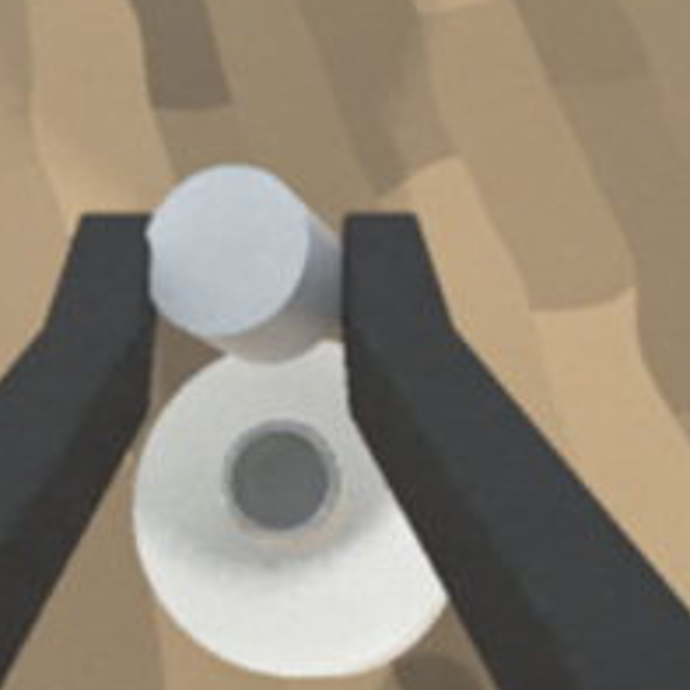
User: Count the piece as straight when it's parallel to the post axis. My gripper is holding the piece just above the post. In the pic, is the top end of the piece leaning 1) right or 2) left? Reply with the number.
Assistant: 2
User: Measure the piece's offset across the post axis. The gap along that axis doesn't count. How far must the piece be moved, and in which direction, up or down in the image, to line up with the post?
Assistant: 23.8 mm down
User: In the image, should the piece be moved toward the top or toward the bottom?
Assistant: Bottom
